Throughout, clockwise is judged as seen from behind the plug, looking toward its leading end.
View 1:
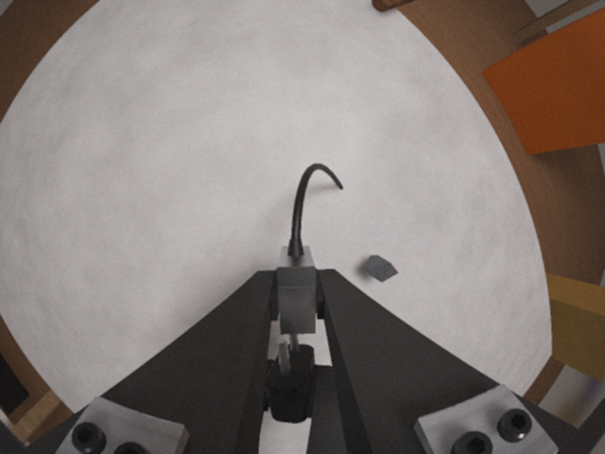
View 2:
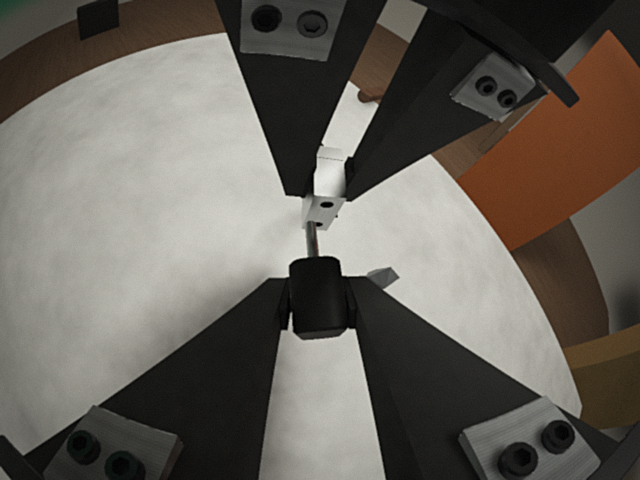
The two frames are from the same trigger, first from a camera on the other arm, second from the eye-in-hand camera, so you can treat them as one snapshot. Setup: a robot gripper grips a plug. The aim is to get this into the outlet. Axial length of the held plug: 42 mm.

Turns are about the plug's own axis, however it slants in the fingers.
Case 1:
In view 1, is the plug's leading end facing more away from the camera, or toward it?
Toward
